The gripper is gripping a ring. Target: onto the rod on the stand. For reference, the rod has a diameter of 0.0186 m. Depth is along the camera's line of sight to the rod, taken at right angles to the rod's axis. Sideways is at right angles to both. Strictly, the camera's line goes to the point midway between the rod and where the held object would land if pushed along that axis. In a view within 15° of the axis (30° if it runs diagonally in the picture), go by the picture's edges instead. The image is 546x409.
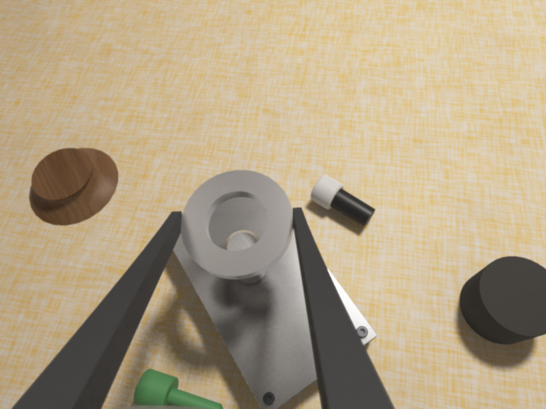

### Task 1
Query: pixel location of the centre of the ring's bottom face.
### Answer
(238, 225)
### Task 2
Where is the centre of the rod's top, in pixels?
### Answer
(242, 246)
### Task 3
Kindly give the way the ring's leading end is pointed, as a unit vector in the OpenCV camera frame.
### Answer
[0.10, 0.39, 0.91]
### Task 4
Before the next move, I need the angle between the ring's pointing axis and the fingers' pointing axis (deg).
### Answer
45°
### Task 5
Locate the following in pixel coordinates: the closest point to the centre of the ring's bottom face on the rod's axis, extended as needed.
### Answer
(238, 234)
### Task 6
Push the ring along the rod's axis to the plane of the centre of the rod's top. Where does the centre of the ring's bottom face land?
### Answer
(243, 237)
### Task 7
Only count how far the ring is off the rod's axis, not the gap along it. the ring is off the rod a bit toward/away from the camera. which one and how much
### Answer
away, 4.4 mm
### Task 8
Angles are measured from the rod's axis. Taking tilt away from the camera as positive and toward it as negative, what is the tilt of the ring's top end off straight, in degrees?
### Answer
-2°
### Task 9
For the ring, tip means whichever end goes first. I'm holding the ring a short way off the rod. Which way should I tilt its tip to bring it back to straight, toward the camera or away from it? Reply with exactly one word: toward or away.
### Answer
toward
